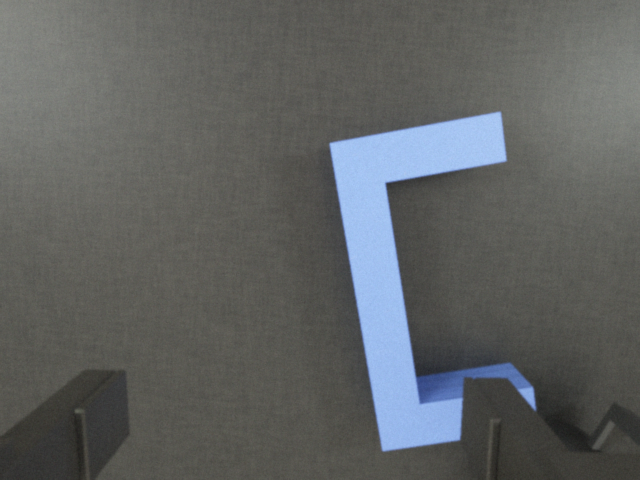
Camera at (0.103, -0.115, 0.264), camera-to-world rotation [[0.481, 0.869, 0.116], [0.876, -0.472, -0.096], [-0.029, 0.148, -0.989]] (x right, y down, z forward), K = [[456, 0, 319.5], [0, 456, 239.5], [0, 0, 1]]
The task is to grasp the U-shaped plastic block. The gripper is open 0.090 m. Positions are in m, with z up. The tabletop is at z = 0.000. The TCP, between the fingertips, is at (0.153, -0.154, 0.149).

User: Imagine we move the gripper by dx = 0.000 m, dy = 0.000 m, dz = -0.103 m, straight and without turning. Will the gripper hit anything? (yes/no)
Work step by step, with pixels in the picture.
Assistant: Path of the gripper's tip: (293, 405) to (311, 299)
Height above the table: 0.149 m to 0.047 m
Nothing is in the way.
Answer: no

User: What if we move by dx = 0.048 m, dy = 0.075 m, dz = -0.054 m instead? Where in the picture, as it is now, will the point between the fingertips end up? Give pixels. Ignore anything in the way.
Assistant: (536, 352)

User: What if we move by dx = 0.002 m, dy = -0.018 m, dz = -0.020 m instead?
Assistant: (252, 401)

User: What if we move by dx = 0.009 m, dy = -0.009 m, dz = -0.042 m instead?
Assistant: (295, 378)

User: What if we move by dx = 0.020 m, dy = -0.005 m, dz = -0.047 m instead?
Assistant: (318, 393)
